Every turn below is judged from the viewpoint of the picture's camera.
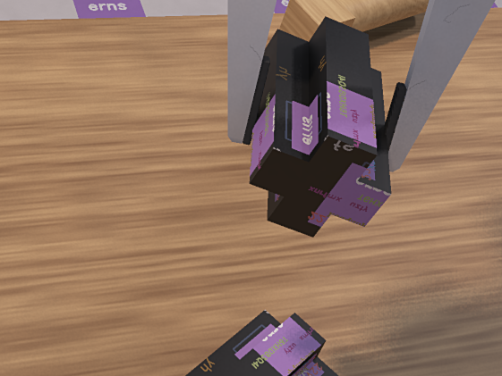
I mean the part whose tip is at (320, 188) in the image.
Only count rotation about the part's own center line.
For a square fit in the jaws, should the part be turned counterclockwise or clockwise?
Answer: counterclockwise

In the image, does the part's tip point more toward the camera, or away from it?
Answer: toward
